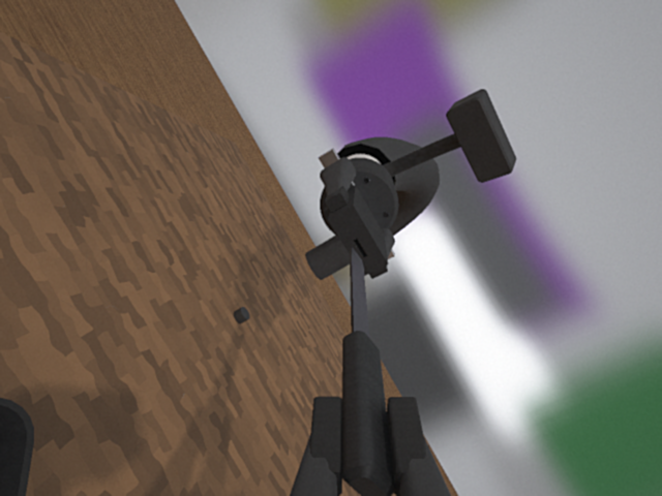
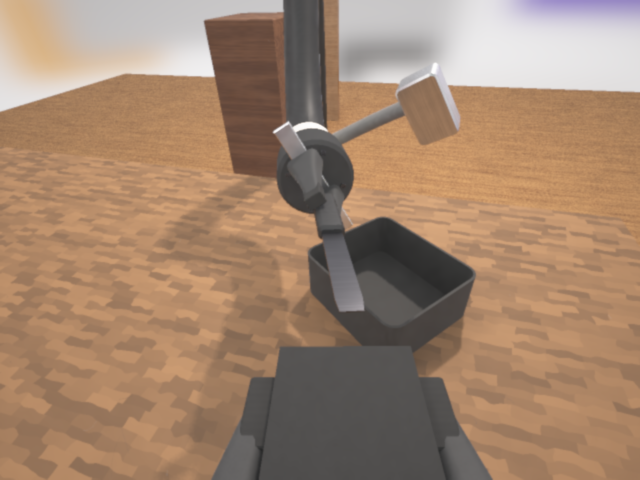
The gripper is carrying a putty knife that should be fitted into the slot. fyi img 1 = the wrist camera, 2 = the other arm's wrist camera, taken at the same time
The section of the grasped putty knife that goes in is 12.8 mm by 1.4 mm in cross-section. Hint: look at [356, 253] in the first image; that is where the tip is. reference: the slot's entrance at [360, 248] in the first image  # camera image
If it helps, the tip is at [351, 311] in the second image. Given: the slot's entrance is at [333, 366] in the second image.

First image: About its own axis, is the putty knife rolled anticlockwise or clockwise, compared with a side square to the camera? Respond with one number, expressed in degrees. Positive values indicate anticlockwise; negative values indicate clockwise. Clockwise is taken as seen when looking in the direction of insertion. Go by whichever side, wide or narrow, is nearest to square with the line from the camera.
29.6

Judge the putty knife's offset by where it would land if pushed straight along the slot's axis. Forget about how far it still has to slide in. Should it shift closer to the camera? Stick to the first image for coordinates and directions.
No

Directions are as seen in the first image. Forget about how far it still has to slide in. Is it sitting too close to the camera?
Yes

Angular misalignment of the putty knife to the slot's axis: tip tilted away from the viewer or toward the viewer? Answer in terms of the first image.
Toward

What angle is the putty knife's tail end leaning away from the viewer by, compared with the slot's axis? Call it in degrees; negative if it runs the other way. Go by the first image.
6.0

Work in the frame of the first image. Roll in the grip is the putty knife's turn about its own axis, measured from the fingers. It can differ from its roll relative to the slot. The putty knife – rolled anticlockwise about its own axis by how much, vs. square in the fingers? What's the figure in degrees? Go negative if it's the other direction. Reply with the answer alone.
32.0
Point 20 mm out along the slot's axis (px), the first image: [359, 261]
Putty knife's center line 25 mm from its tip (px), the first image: [357, 278]
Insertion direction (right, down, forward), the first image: [0.08, -0.39, 0.91]
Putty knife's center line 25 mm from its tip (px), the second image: [343, 278]
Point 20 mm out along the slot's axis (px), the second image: [332, 327]
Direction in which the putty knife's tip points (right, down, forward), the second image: [0.09, 0.49, -0.87]
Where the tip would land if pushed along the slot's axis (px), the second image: [356, 361]
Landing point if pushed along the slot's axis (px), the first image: [357, 236]

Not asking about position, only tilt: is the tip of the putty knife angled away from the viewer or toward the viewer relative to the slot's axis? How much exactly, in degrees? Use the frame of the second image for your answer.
0.4° toward
